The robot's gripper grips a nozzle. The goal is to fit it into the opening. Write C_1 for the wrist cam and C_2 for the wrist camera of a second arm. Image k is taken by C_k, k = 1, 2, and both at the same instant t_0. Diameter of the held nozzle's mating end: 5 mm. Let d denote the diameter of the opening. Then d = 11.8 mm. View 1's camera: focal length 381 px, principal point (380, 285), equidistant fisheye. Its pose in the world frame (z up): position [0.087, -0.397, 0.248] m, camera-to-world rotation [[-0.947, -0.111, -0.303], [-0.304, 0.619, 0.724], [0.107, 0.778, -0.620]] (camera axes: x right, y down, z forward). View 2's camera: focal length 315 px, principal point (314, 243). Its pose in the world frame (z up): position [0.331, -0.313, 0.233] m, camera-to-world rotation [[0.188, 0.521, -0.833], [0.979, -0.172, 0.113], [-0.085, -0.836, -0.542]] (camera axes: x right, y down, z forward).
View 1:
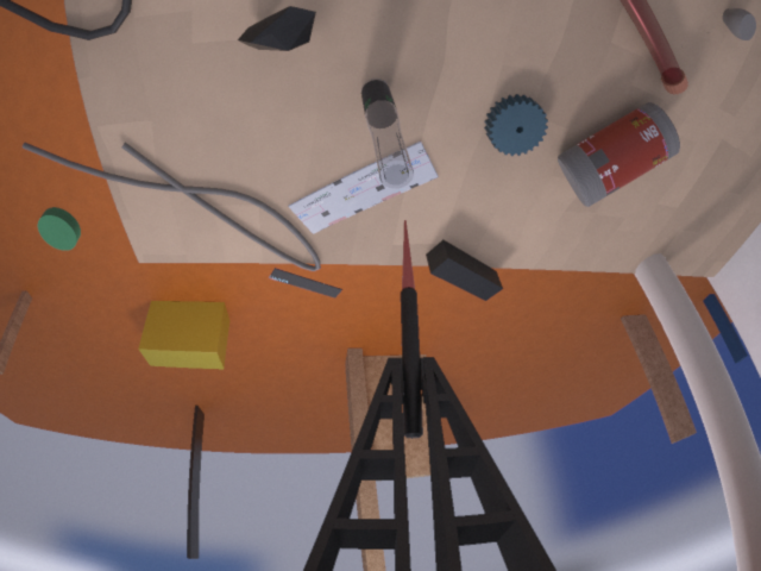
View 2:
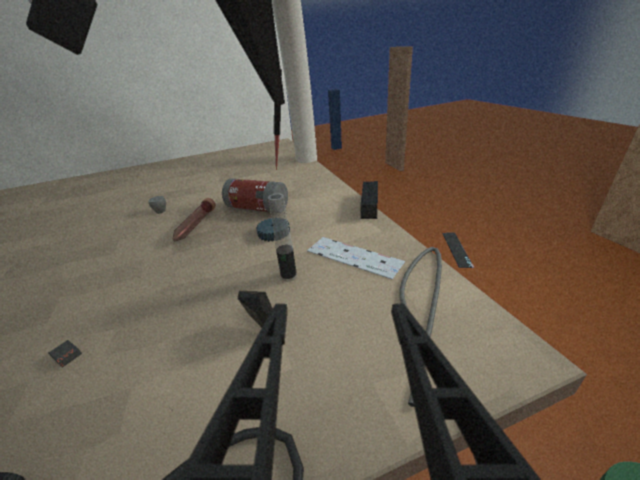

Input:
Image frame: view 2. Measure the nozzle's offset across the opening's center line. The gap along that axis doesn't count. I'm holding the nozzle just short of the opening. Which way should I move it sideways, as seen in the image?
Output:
Left.

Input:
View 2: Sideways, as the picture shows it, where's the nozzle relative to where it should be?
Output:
Too far right

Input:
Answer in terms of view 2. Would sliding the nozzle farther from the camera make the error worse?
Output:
Yes

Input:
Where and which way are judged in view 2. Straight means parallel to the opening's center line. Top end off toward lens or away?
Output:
toward

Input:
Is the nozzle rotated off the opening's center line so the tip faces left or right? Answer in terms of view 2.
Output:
Left
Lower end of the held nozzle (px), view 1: (405, 220)
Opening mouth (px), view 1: (396, 174)
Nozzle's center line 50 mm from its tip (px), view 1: (410, 331)
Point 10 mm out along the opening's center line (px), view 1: (399, 187)
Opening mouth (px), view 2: (275, 196)
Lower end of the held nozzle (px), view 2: (276, 170)
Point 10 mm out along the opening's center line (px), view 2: (274, 187)
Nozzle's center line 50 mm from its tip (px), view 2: (277, 115)
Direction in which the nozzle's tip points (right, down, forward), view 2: [-0.08, 0.82, 0.57]
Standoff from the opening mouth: 27 mm
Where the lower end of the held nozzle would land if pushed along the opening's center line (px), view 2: (280, 195)
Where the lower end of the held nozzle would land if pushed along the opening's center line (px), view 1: (396, 183)
